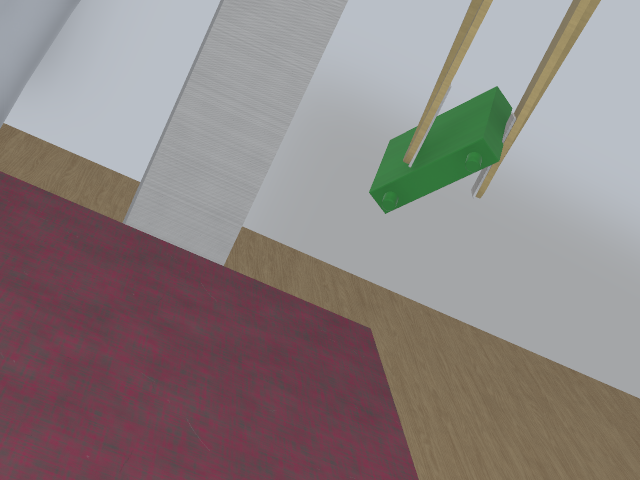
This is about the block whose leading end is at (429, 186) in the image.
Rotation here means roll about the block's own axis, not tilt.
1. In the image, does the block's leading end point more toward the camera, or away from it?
toward

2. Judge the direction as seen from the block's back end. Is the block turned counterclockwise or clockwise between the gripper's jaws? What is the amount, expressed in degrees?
31.6° counterclockwise
